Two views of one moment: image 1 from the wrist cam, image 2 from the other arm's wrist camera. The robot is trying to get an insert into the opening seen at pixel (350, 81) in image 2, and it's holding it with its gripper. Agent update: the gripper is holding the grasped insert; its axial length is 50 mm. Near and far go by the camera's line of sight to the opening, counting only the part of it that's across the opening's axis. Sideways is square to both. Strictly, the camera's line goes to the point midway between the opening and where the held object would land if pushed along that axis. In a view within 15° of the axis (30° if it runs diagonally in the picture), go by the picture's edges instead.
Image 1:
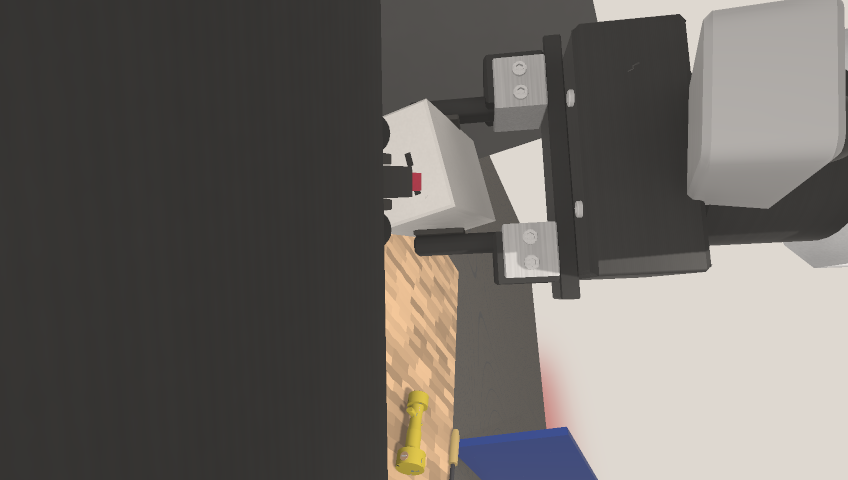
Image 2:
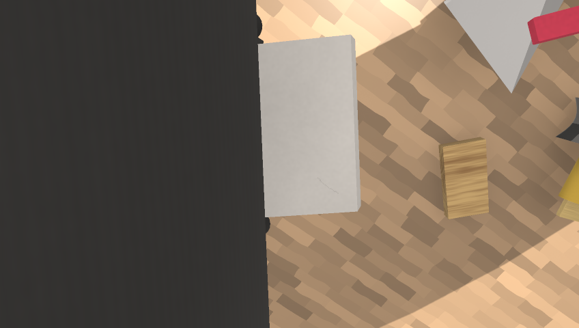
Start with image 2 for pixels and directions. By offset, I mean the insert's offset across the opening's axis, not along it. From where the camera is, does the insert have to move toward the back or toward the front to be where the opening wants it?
back
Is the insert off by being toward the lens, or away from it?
Toward the lens, 10.7 mm.
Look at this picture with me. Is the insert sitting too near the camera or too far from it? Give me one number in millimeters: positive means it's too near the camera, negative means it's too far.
+10.7 mm
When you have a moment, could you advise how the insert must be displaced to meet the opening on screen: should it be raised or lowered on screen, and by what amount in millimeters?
Lowered, 5.8 mm
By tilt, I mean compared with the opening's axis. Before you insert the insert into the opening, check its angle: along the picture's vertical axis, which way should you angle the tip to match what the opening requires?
Up
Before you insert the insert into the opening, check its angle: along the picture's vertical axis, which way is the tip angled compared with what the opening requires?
Down
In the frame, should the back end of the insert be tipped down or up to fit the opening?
down
